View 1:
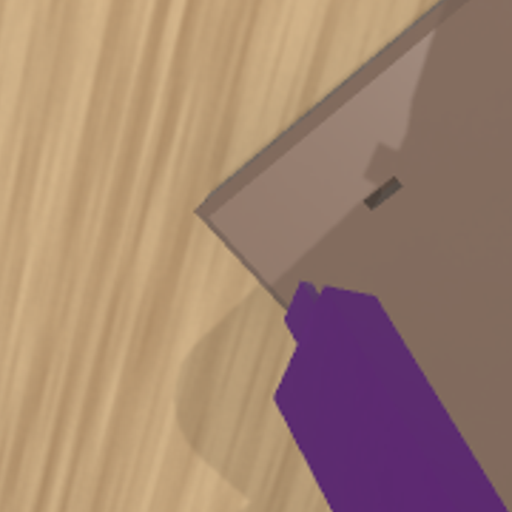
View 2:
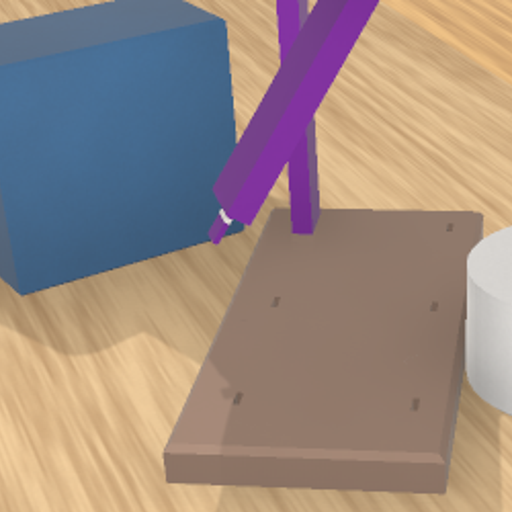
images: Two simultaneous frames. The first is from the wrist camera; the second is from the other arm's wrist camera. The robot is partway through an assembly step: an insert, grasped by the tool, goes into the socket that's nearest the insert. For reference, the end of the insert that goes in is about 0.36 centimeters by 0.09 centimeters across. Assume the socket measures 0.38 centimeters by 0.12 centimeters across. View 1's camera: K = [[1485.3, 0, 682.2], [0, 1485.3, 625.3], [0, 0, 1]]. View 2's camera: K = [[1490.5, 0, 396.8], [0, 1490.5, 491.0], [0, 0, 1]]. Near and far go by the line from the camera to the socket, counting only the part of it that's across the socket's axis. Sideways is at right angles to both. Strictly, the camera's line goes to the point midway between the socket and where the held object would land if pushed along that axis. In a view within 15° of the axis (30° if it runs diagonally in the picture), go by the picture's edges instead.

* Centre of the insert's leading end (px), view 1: [297, 300]
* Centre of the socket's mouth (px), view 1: [382, 193]
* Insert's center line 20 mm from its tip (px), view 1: [396, 476]
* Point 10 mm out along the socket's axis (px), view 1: [362, 228]
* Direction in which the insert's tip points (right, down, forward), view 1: [-0.47, -0.70, 0.53]
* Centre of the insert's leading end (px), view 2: [212, 239]
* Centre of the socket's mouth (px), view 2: [237, 398]
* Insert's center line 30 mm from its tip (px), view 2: [311, 65]
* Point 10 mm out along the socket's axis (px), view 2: [232, 344]
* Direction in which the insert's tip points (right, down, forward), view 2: [-0.52, 0.78, 0.35]
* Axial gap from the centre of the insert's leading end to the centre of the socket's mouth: 28.3 mm
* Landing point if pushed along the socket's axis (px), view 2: [229, 400]
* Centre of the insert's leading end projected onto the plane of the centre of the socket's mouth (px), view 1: [366, 187]

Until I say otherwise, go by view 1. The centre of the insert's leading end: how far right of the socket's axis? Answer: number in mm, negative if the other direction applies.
-1.5

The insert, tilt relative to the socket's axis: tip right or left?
Left

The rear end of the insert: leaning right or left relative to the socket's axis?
Right

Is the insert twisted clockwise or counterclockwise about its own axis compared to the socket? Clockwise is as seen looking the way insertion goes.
Counterclockwise

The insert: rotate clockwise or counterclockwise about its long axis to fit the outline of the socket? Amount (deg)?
Clockwise, 25°

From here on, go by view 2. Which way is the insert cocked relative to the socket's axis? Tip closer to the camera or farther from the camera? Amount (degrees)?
Closer, 4°

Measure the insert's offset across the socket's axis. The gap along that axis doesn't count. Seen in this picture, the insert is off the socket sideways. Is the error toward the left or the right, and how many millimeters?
Toward the left, 1.5 mm

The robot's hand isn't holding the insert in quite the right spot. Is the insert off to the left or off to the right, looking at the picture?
It's off to the left.
